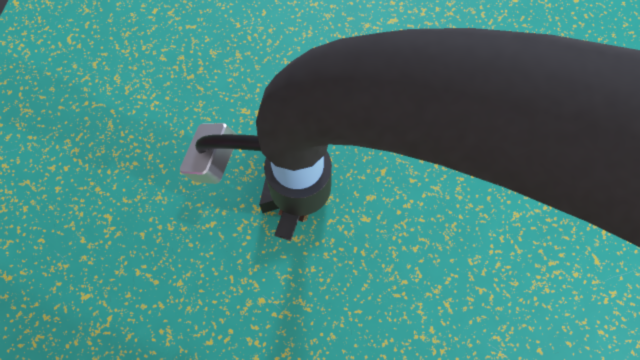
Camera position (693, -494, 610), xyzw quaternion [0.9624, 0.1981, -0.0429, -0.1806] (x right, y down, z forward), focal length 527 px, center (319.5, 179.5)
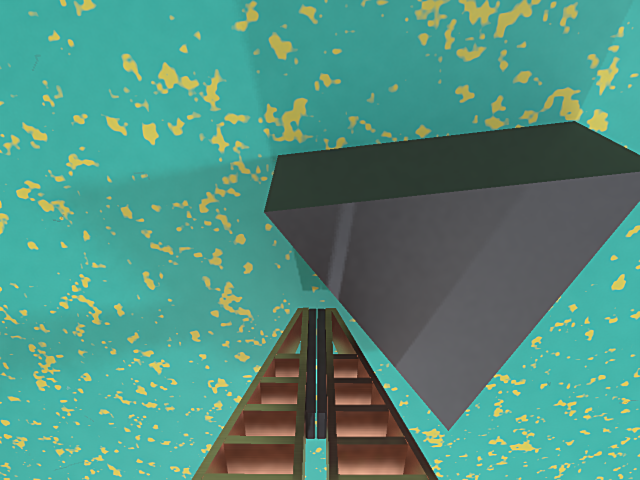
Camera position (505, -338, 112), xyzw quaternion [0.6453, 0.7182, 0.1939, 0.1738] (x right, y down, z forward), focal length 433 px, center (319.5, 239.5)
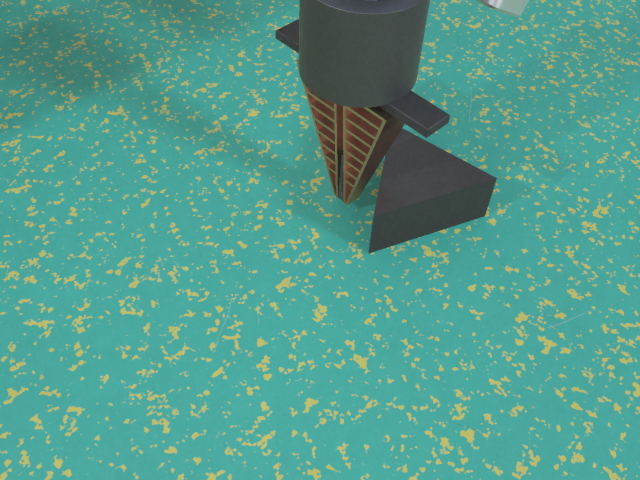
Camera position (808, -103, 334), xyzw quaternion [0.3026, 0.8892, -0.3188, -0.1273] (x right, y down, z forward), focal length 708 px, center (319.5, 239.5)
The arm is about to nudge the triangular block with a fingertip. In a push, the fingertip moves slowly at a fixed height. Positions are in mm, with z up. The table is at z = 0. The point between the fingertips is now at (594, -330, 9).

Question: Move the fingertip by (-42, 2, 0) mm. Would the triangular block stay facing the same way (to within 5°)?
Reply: No.
